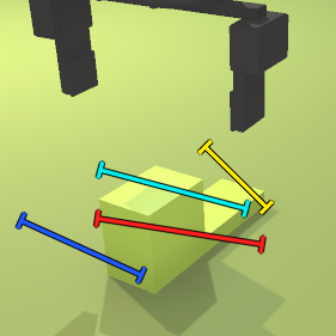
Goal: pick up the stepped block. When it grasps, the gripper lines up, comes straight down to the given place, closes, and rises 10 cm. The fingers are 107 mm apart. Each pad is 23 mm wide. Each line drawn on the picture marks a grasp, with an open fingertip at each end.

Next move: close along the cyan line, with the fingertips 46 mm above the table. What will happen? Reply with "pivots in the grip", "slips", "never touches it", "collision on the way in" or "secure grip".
secure grip
